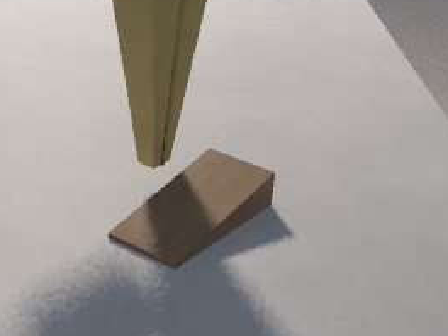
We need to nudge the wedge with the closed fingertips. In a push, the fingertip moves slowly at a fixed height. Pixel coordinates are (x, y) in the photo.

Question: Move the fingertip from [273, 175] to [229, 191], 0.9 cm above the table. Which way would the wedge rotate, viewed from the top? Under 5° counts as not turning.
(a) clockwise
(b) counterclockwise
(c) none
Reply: c
